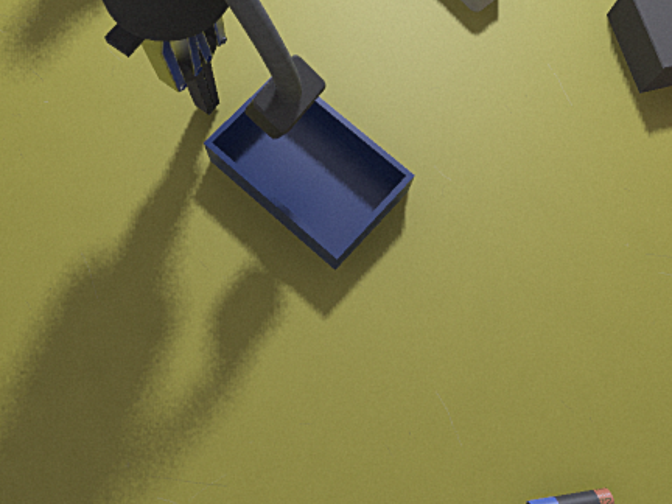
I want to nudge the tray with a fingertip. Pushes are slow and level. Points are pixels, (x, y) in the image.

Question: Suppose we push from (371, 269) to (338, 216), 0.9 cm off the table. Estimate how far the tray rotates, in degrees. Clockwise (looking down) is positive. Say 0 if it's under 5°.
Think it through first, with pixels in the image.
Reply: In the image, it goes mostly up.
The center of mass is at (308, 170).
The push's line passes through the center of mass.
Pushing up, through the center of mass, slides it with almost no turn.
Answer: 0
